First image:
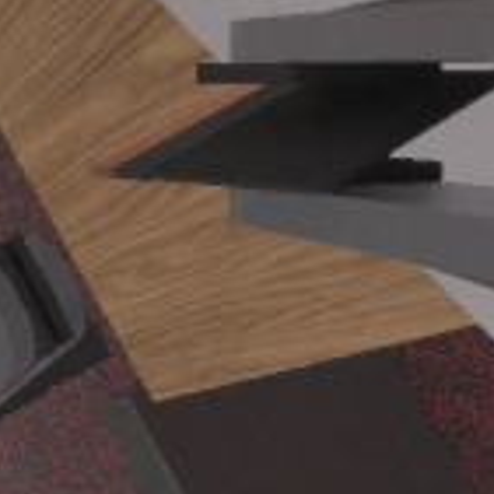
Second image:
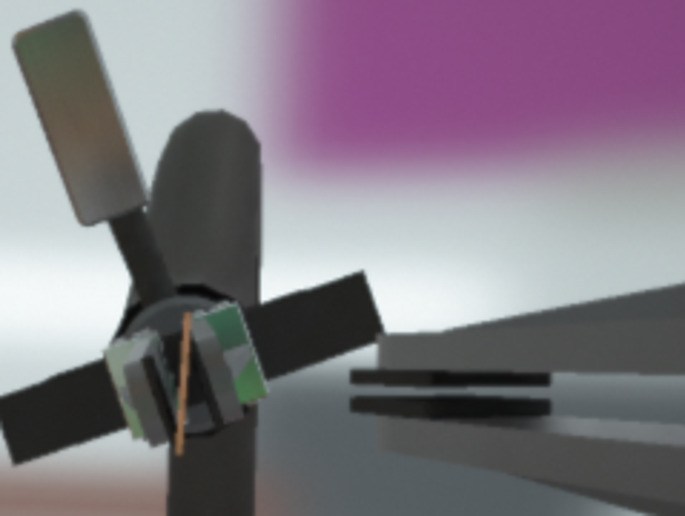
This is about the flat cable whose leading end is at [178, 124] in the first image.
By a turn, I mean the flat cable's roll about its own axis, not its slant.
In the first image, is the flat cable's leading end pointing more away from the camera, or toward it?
Away
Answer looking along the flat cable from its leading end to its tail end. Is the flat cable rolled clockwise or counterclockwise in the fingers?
Clockwise
